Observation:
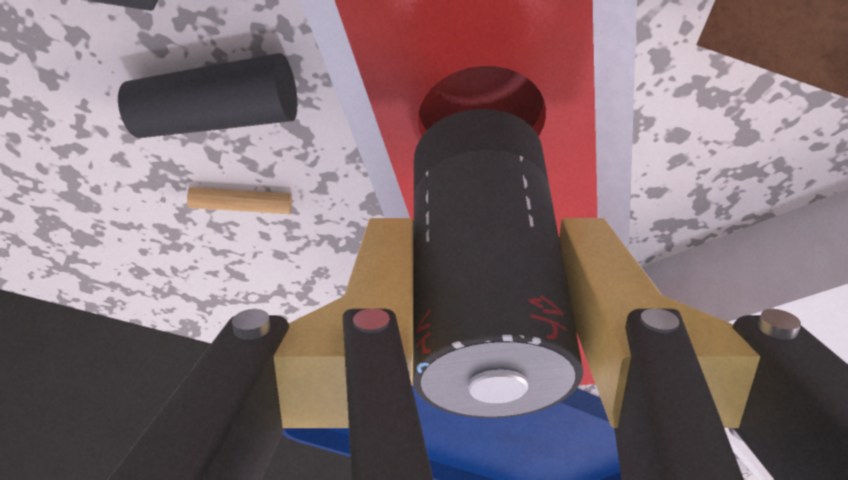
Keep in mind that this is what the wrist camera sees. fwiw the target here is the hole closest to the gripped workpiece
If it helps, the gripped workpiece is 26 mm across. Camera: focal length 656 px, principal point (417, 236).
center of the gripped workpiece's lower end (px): (477, 158)
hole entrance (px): (481, 119)
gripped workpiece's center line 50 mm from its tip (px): (497, 382)
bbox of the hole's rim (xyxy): [418, 66, 546, 166]
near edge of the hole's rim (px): (477, 66)
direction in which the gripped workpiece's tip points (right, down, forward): [0.00, -0.76, 0.65]
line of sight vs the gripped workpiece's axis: 43.0°
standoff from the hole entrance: 0.0093 m
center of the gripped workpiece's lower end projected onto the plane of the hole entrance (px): (475, 128)
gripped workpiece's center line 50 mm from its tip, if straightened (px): (497, 382)
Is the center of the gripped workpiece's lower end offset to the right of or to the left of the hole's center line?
left
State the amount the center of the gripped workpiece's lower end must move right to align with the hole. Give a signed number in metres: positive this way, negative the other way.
0.0015
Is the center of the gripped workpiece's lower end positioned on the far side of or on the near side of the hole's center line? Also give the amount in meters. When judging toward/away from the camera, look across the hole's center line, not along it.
far side, 0.0022 m
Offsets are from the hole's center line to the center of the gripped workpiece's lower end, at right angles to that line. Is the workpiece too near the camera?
No
